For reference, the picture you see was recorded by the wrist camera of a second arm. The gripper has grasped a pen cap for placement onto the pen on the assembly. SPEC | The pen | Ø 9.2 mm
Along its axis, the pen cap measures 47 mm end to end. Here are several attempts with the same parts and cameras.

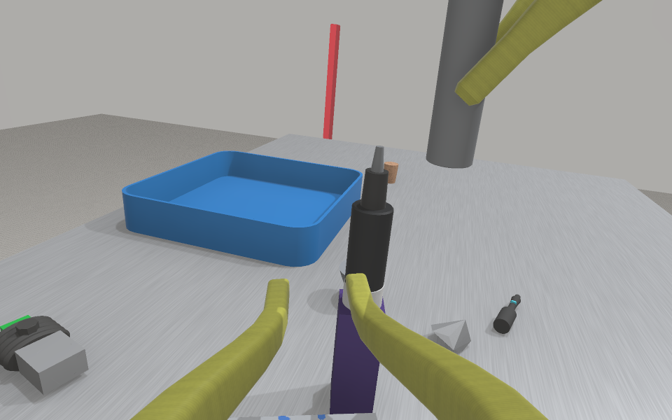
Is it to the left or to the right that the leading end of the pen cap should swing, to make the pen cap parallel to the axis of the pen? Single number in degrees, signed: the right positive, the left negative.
-0.9

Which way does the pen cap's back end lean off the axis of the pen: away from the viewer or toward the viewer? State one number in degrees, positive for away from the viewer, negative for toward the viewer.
-2.5

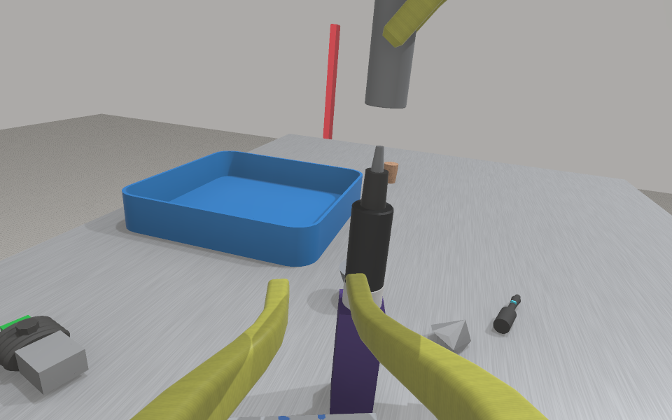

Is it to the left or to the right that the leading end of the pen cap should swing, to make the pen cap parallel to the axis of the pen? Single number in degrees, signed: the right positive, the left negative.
-0.1

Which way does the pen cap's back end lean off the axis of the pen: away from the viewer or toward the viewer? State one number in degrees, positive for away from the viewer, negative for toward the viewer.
0.4

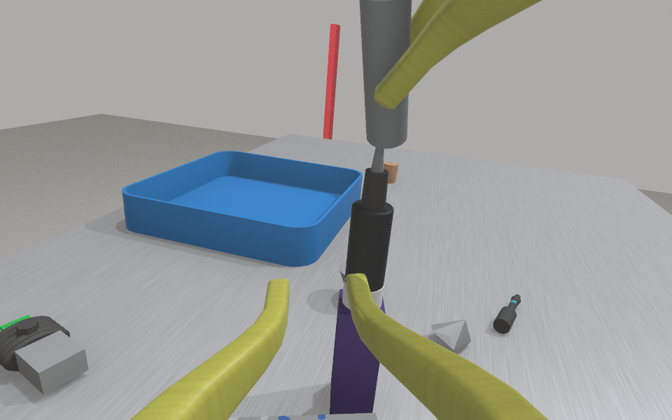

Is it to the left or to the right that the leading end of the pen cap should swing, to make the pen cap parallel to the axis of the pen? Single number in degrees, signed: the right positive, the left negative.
-6.2

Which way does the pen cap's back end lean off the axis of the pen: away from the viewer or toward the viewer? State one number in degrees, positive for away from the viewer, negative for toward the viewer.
-25.5

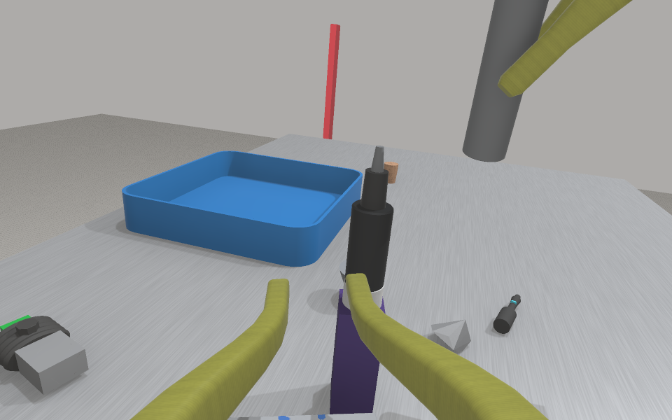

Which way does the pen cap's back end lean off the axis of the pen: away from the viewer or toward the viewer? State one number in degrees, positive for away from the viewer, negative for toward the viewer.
-10.4
